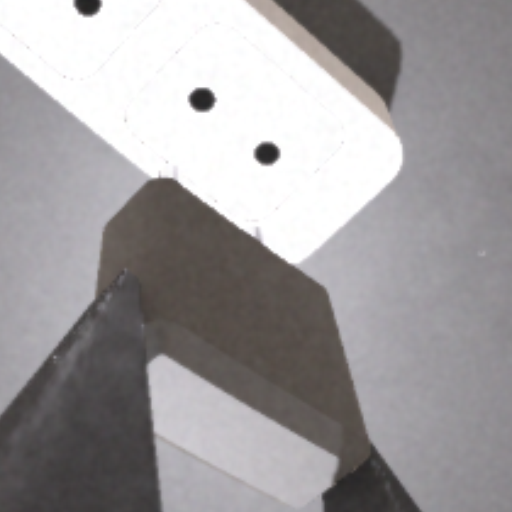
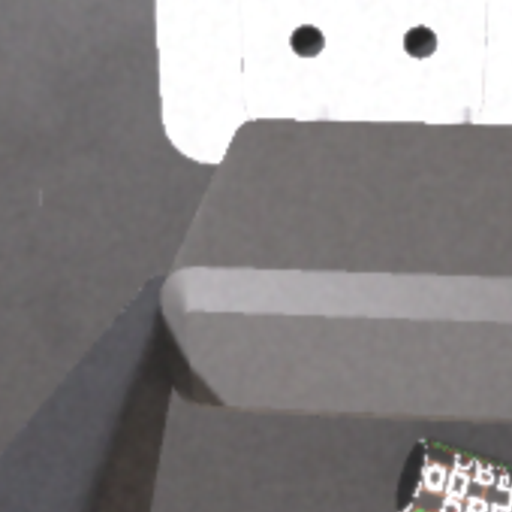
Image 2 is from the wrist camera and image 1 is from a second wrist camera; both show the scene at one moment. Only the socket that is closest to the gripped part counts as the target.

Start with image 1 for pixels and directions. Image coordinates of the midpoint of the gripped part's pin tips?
(212, 204)
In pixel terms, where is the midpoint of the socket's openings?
(235, 127)
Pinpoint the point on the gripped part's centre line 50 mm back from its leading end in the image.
(231, 399)
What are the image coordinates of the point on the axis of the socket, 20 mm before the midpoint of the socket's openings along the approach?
(234, 168)
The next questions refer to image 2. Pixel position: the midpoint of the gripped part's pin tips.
(395, 117)
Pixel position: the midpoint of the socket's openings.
(363, 41)
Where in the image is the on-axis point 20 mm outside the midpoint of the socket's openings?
(363, 76)
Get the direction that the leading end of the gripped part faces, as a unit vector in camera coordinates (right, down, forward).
[0.07, -0.51, 0.85]
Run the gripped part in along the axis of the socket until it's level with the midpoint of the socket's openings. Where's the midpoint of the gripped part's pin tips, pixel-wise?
(390, 40)
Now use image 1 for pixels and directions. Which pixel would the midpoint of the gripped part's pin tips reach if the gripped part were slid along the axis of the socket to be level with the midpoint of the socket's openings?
(218, 115)
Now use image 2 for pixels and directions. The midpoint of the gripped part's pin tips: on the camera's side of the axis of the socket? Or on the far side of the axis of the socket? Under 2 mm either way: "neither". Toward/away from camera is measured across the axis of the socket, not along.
neither
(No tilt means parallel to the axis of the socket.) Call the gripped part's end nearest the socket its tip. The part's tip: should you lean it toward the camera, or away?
away
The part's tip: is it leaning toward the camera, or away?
toward
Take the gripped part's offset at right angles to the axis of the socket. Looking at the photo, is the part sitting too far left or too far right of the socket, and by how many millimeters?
Too far right, 4 mm
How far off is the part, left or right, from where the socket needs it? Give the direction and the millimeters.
4 mm right
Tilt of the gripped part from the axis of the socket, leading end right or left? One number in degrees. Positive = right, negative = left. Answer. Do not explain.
4
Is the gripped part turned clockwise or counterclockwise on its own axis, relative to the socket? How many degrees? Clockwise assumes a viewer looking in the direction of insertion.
0 deg
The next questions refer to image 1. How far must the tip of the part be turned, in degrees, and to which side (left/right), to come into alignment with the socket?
5 degrees, right
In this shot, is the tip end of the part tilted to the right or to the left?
It's tilted to the left.
